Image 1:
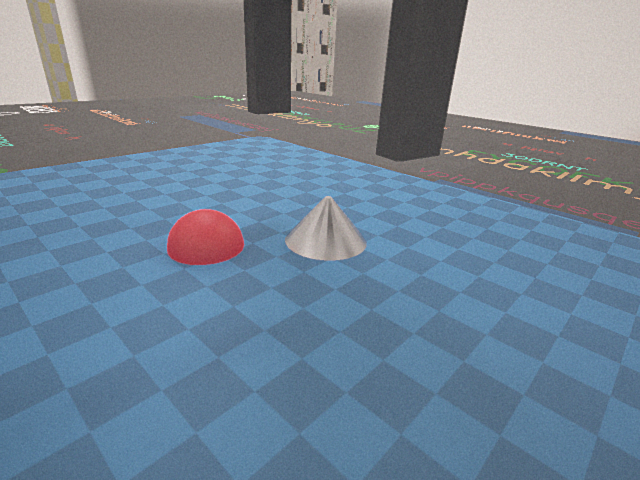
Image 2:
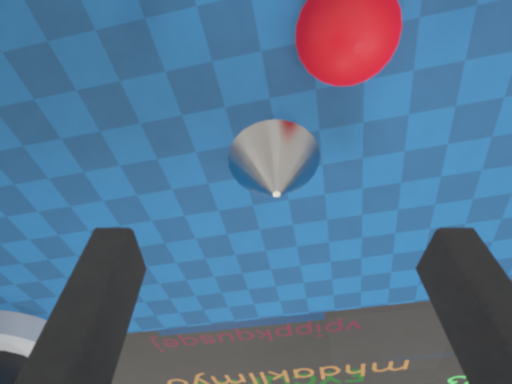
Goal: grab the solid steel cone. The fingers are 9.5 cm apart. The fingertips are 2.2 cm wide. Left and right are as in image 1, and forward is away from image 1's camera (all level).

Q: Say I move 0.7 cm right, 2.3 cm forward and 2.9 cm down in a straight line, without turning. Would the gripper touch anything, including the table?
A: No
